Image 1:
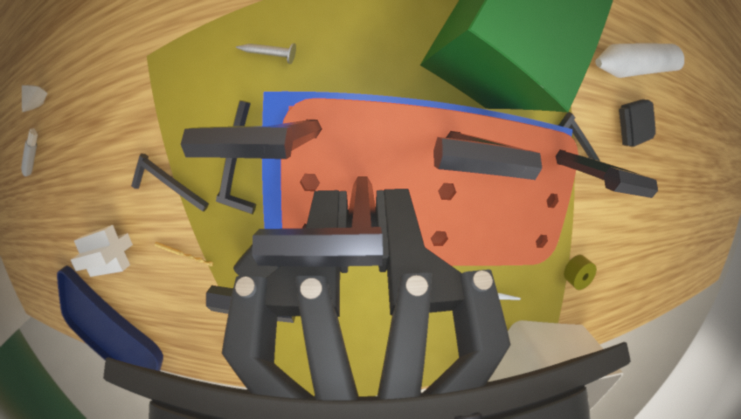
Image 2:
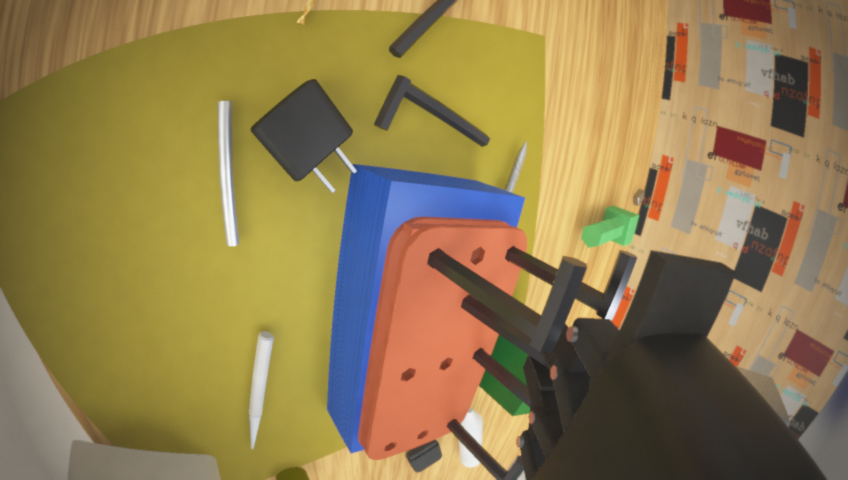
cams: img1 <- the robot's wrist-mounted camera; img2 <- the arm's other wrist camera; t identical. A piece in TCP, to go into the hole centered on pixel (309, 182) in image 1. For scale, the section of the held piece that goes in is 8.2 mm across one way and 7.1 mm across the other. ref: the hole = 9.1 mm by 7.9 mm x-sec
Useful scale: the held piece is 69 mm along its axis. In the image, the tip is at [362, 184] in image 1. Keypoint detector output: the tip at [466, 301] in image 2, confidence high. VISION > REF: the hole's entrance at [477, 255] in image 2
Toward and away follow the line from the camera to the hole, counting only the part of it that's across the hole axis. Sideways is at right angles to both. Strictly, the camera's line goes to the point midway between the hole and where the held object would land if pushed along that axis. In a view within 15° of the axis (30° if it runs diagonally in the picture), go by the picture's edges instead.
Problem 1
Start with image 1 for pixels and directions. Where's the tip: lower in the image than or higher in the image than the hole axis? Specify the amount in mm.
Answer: Lower, 1.2 mm

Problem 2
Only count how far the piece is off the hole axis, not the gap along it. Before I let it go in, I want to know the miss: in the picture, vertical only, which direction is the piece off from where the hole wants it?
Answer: Down
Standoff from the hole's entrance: 0.3 mm

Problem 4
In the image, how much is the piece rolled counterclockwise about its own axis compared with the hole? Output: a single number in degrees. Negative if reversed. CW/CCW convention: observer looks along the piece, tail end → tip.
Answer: 5
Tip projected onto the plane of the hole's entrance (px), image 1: [362, 184]
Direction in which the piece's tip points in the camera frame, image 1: [-0.04, -0.28, 0.96]

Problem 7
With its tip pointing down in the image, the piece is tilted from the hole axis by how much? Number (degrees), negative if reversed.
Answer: 3

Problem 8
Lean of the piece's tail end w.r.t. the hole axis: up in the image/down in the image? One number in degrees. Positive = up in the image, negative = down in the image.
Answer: 3
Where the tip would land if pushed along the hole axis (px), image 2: [466, 301]
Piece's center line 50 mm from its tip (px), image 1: [362, 222]
